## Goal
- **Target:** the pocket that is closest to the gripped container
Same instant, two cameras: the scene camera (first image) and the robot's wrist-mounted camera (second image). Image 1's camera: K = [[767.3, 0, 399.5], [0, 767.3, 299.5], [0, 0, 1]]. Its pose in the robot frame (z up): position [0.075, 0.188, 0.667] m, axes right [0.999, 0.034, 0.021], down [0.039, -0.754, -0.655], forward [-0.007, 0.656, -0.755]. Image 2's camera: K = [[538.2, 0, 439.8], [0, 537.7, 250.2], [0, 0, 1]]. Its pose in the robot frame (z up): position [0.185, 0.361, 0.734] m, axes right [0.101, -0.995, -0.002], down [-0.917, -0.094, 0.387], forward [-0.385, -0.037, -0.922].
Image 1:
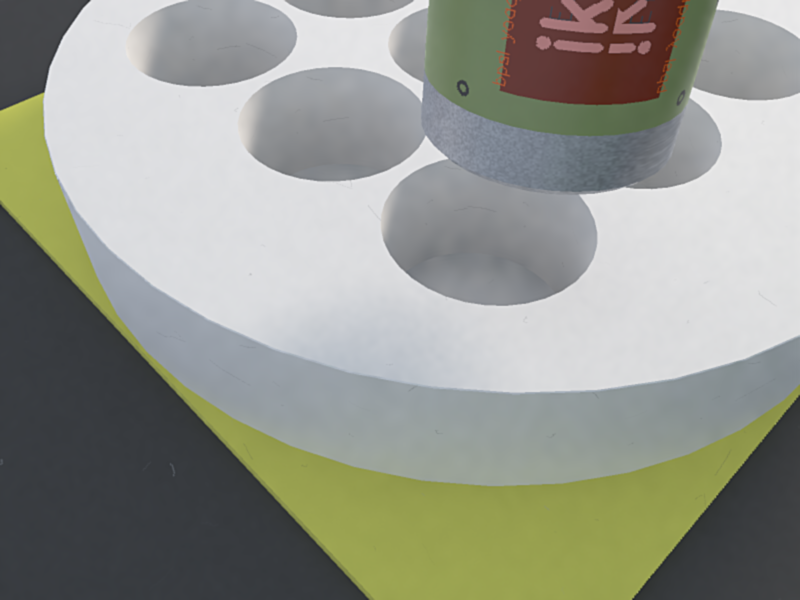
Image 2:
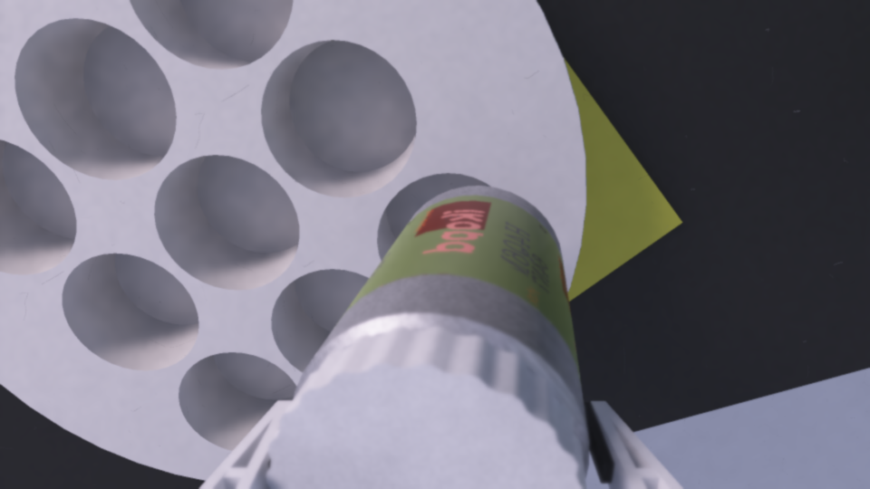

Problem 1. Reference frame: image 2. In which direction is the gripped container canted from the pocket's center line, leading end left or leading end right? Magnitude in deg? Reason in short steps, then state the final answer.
Leading end at [479, 264]
50 mm back along its center line: [462, 331]
If it were straight, that would be at [490, 338]
The difference has a component of 27.5 px left
At about 3.62 px/mm, that's 27.5 / 3.62 = 7.6 mm
Its back end leans asin(7.6 / 50) = 9° that way, so its leading end points right
Answer: right, 9°
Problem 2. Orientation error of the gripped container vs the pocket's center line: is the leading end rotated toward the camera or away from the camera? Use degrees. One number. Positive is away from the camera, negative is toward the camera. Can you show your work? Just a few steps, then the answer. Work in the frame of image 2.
If it were straight, the gripped container would be seen about 25° from end-on
It's seen about 23° from end-on
Its back end leans 25 - 23 = 2° toward the camera, so its leading end points away from the camera
Answer: 2
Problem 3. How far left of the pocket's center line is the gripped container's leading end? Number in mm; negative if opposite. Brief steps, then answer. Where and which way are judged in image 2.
Leading end at [479, 264], pocket at [448, 242]
Gap along the axis ≈ 39.6 mm
Pushed straight in, it lands at [473, 226]
Its miss has a component of 26.5 px right
Scale that way ≈ 2.31 px/mm
Offset = 26.5 / 2.31 = 11.5 mm
Answer: -11.5
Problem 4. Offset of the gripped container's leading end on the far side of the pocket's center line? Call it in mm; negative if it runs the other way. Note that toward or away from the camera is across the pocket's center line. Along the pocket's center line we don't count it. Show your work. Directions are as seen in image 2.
Image 2: leading end at [479, 264], pocket at [448, 242]
Image 1: leading end at [543, 132], pocket at [488, 223]
Let g be the gap along the axis, d the offset away from image 2's camera, and s the offset to the right in image 2
s ≈ 11.5 mm
In image 2 it looks 8.2 mm out along the axis: 0.37 g + 0.93 d - 0.06 s = 8.2
In image 1 it looks 23.2 mm out along the axis: 0.73 g - 0.23 d - 0.64 s = 23.2
Solving: g = 39.9 mm, d = -6.3 mm
Answer: -6.3
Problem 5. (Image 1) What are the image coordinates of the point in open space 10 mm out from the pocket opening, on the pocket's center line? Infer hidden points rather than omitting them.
[492, 197]
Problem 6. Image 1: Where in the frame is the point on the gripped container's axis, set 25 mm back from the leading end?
[562, 28]
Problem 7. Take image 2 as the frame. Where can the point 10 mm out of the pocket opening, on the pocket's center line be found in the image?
[448, 251]
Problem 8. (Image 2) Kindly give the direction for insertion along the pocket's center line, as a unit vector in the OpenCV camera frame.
[0.00, -0.39, 0.92]
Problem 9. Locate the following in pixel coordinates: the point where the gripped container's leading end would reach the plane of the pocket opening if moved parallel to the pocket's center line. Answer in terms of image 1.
[520, 249]
